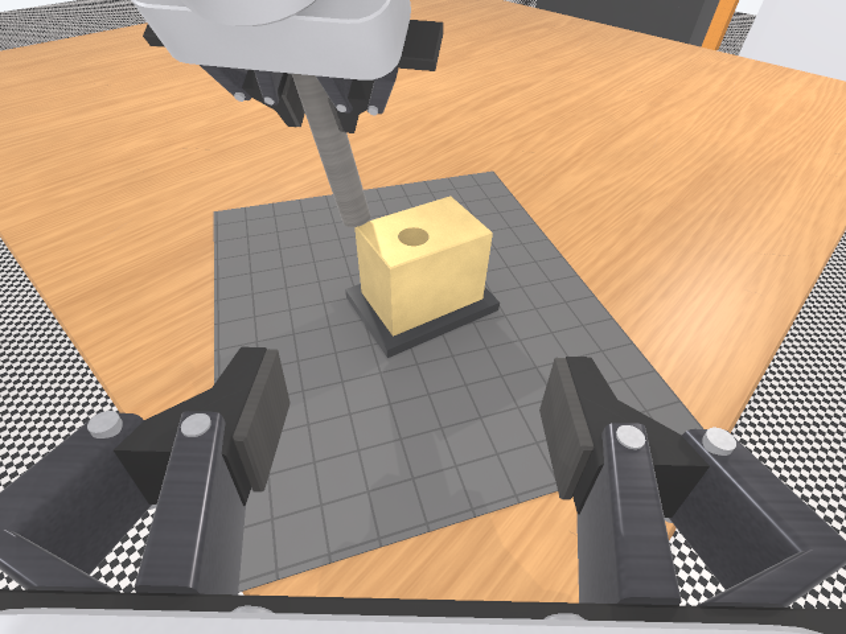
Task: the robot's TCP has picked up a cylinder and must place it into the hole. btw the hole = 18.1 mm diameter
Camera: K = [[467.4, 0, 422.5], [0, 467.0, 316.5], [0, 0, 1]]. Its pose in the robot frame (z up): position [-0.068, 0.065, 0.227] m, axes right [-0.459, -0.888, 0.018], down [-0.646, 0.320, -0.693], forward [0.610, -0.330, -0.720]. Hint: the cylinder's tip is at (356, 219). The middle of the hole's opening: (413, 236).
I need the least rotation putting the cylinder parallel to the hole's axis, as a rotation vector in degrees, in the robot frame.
[9, -6, 0]

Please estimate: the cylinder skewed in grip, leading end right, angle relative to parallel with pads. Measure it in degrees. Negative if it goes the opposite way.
11.0

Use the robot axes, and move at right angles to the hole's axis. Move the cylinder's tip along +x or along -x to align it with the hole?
-x

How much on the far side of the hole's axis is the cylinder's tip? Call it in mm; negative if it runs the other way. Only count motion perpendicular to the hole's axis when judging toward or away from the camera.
15.8

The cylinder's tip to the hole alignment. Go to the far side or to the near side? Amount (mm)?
near side, 15.8 mm

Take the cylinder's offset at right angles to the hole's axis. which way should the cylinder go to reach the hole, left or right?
right

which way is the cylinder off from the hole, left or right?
left

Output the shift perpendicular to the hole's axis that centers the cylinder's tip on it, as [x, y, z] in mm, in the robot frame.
[-27.2, -24.4, 0.0]

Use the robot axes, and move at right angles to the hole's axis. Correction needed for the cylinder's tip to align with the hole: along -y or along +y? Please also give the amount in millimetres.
-y, 24.4 mm

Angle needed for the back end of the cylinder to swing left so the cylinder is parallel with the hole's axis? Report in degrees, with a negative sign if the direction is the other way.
-10.7

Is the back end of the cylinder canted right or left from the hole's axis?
left

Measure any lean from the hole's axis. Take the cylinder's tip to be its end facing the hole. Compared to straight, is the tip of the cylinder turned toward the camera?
Yes

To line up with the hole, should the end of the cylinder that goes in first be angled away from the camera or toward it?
away
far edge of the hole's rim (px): (412, 227)
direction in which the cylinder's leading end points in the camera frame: [0.17, 0.70, 0.69]
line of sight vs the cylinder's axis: 59.8°
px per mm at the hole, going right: 1.7
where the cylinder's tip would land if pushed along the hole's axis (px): (357, 222)
